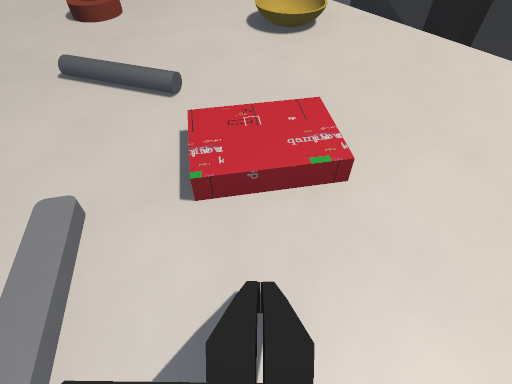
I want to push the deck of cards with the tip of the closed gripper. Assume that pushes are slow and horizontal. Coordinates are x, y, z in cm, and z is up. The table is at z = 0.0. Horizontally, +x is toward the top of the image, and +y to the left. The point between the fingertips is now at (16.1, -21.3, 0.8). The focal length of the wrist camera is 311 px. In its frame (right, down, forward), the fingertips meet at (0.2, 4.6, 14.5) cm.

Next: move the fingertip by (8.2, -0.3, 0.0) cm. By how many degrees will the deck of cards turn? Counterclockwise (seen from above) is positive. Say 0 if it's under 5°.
0
